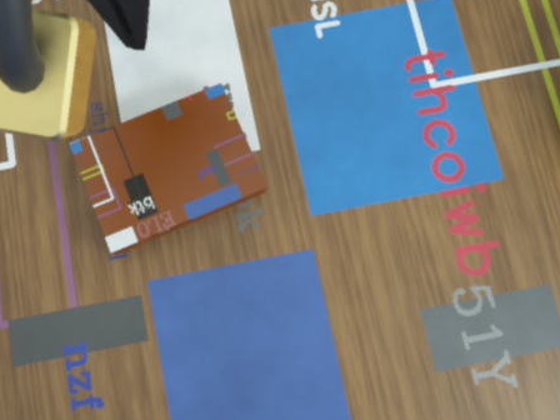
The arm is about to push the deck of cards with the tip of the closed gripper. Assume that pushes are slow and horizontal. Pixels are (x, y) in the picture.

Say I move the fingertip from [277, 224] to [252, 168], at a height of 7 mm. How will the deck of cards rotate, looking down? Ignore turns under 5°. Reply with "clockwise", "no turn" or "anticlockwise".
anticlockwise
